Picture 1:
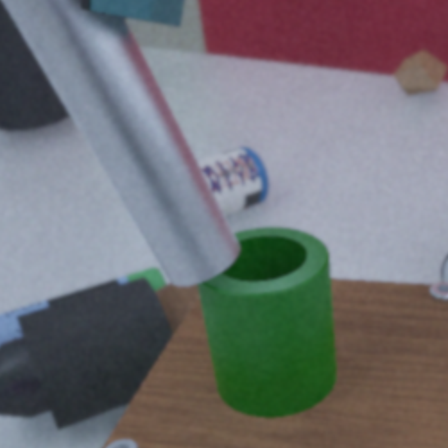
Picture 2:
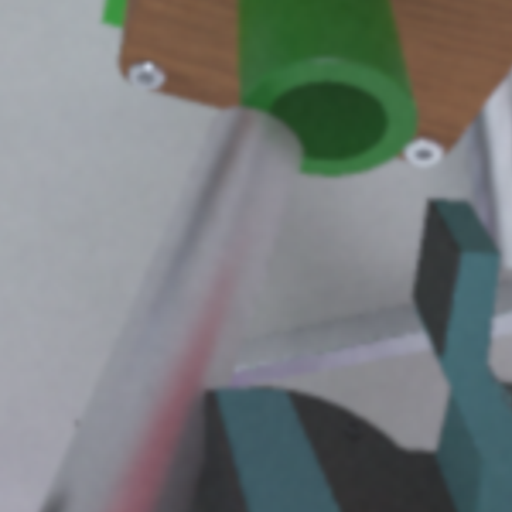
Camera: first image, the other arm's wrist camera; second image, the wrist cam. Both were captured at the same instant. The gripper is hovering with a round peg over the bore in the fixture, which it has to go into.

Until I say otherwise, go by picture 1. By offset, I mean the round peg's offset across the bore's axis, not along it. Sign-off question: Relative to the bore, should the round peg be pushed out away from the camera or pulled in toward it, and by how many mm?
Out away from the camera, 2.0 mm
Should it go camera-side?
No.
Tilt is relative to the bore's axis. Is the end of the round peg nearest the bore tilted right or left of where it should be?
right
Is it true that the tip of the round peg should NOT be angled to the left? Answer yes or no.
no
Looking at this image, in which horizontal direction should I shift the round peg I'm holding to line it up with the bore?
To the right.
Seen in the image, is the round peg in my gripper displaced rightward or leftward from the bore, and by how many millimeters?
Leftward, 9.7 mm
